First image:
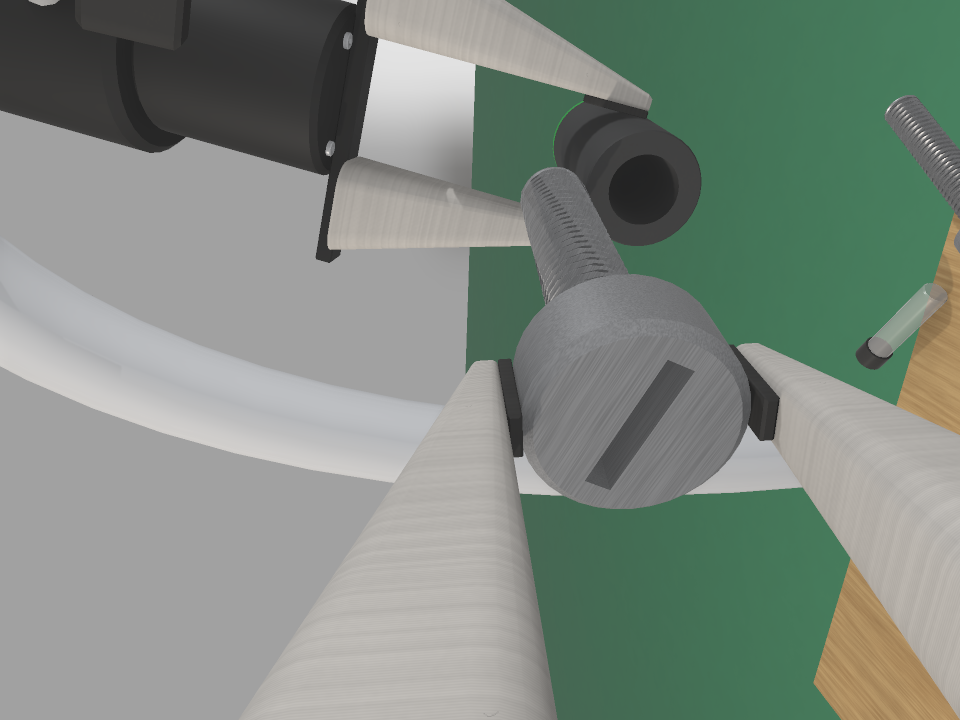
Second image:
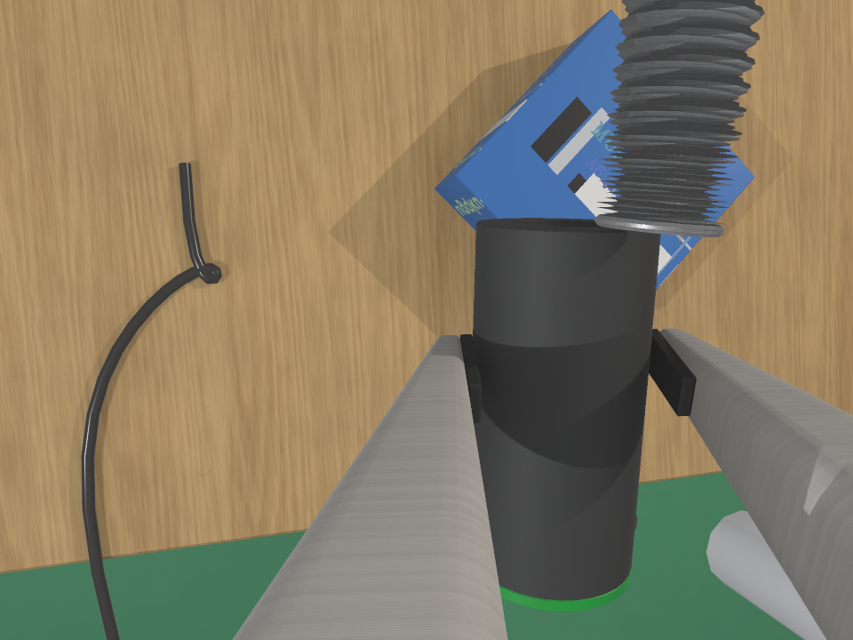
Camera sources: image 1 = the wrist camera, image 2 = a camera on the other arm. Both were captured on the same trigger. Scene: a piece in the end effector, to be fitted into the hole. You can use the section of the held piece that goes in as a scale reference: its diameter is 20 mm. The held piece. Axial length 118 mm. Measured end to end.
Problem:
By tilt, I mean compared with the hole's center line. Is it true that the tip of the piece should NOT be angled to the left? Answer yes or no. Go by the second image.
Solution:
yes
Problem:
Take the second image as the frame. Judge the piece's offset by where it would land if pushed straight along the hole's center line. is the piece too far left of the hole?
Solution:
no
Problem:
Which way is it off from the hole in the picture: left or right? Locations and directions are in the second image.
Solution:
Right
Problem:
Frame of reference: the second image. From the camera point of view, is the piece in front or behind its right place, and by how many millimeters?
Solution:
In front, 22.9 mm
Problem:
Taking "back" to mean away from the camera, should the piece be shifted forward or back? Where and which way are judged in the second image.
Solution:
back
